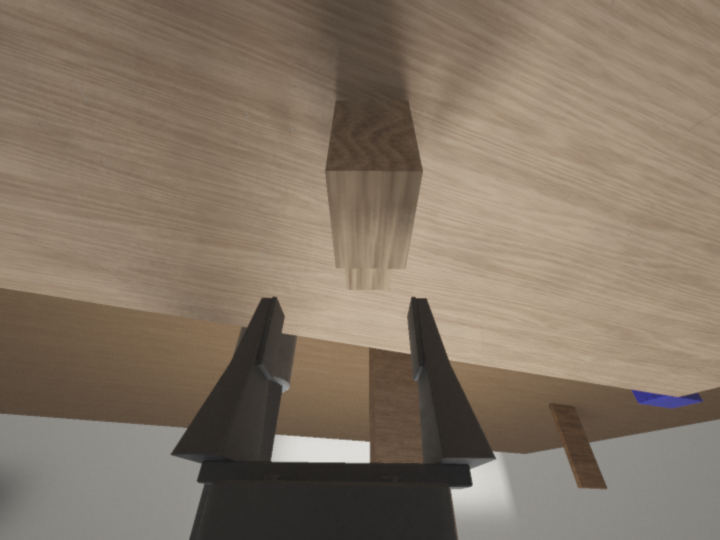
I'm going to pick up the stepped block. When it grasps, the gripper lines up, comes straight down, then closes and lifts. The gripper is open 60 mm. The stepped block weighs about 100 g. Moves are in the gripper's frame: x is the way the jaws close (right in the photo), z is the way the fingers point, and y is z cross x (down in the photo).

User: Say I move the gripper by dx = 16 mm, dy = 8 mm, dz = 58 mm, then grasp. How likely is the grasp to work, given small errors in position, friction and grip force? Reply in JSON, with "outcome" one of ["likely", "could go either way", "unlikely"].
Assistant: {"outcome": "could go either way"}
